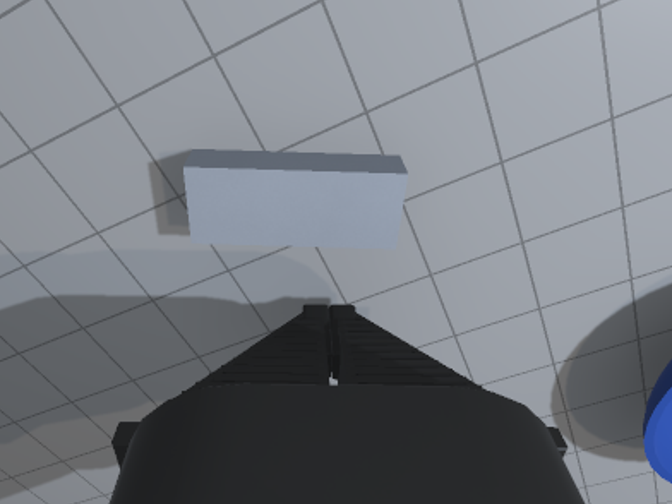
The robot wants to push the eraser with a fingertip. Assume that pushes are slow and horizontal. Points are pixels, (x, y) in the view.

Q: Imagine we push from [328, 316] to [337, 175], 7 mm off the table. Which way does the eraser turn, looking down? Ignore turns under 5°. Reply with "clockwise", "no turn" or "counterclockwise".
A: counterclockwise
